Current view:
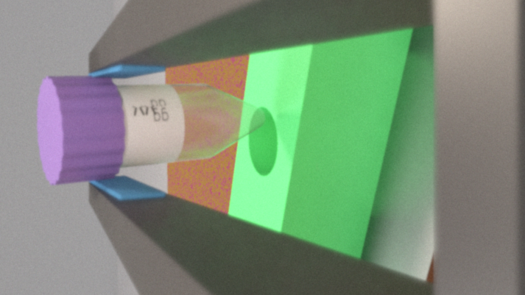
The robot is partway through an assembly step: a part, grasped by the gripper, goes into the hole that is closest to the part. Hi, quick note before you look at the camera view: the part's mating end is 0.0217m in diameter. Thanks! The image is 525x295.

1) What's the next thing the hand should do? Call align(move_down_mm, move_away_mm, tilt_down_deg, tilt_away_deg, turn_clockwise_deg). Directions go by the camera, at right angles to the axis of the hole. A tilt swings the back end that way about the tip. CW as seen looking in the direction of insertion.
align(7.5, 8.9, -3, 10, 0)
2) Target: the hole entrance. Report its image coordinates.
(262, 141)
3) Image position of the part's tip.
(260, 117)
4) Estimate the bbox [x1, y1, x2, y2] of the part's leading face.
[255, 108, 265, 126]
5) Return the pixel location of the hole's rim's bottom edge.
(263, 176)
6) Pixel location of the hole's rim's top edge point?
(261, 106)
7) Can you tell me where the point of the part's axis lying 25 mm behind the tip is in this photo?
(186, 122)
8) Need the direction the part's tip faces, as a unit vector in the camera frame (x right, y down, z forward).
[0.87, -0.04, 0.49]
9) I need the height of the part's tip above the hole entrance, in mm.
4.7
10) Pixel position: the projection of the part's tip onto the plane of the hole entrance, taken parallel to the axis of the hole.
(273, 117)
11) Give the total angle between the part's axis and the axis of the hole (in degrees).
10
